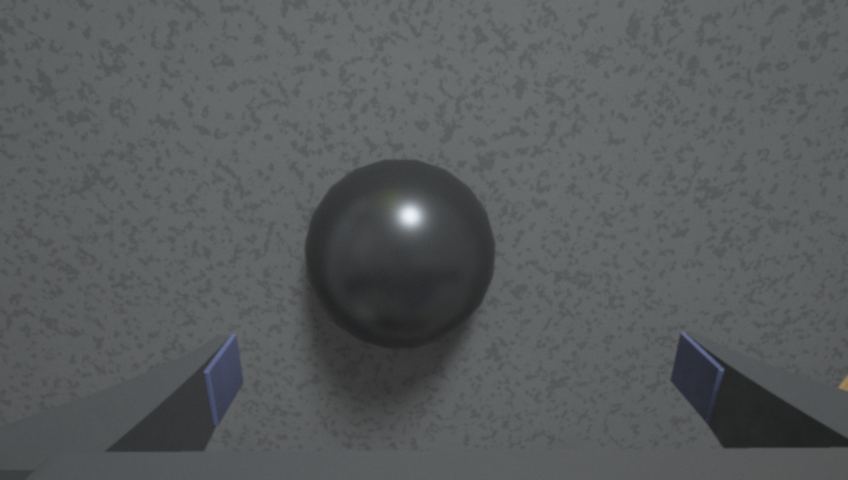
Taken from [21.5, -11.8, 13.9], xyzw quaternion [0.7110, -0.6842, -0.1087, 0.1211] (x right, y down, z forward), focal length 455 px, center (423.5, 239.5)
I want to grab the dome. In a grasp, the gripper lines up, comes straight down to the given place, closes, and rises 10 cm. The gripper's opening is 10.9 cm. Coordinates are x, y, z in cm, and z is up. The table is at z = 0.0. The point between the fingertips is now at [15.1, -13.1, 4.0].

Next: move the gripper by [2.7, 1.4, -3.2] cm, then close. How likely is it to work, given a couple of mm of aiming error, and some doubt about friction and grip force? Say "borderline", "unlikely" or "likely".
borderline
